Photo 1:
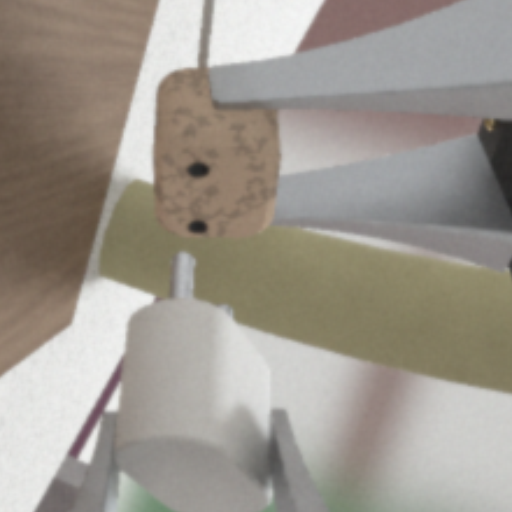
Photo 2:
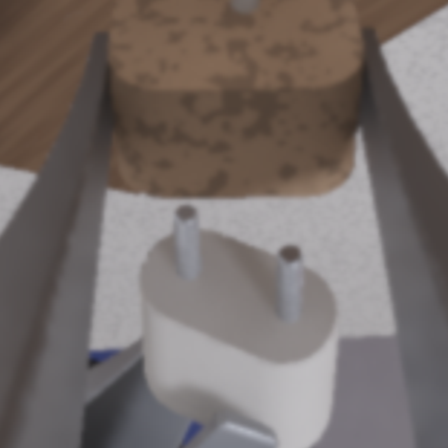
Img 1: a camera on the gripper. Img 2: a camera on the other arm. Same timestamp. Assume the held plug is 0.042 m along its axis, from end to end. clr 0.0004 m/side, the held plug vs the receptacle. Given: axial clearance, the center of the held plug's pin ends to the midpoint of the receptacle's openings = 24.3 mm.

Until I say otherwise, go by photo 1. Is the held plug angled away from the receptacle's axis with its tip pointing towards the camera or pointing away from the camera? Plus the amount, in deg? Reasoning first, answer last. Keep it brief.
If it were straight, the held plug would be seen about 54° from end-on
It's seen about 54° from end-on
Its tail end leans 54 - 54 = 0°
Answer: 0°
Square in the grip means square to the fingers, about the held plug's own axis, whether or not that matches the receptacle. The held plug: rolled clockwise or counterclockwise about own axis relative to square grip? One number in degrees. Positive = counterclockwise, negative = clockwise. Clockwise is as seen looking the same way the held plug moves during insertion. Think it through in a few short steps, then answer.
Across its tip, its midline runs from [194, 286] to [212, 281]
Square in the fingers, that would run from [193, 283] to [213, 284]
So it's rolled about 26° counterclockwise
Answer: 26
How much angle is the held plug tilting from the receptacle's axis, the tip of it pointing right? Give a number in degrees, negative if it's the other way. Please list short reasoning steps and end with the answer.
Tip at [203, 284]
30 mm back along its center line: [197, 418]
If it were straight, that would be at [202, 418]
The difference has a component of 4.8 px left
At about 5.52 px/mm, that's 4.8 / 5.52 = 0.9 mm
Its tail end leans asin(0.9 / 30) = 2° that way, so its tip points right
Answer: 2
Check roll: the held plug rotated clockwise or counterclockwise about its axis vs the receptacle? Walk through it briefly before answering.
Across its tip, its midline runs from [194, 286] to [212, 281]
Matched to the receptacle, that would run from [193, 283] to [213, 284]
So it's rolled about 26° counterclockwise
Answer: counterclockwise
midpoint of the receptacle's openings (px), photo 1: [198, 199]
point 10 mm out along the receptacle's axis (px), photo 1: [197, 234]
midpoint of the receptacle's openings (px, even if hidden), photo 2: [245, 118]
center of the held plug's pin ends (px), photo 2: [237, 232]
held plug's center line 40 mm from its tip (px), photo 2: [236, 374]
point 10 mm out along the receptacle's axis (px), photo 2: [245, 164]
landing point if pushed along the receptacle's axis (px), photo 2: [236, 124]
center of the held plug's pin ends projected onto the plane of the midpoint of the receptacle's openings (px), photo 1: [204, 195]
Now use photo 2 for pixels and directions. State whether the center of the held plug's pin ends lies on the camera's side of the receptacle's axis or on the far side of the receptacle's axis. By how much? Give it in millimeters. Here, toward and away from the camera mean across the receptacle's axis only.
camera's side, 1.3 mm
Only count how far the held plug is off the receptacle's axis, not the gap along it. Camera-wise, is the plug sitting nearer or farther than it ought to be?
nearer
